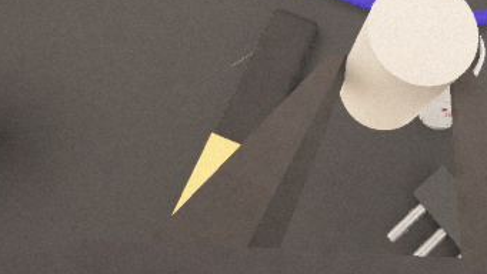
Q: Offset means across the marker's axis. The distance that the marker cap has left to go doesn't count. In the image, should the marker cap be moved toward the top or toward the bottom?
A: Top
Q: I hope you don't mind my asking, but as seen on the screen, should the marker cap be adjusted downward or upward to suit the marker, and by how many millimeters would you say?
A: Upward, 14 mm
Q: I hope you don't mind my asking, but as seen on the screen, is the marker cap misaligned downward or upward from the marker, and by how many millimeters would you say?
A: Downward, 14 mm
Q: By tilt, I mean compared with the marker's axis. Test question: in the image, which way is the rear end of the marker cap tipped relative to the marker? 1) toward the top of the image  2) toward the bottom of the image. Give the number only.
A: 1
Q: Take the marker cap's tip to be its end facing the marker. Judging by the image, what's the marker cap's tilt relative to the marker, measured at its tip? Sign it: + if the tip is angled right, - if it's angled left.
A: -14°
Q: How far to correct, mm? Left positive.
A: -17 mm
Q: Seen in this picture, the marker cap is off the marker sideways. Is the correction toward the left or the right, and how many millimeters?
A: Toward the right, 17 mm
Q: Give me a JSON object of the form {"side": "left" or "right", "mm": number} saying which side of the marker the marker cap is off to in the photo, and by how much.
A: {"side": "left", "mm": 17}
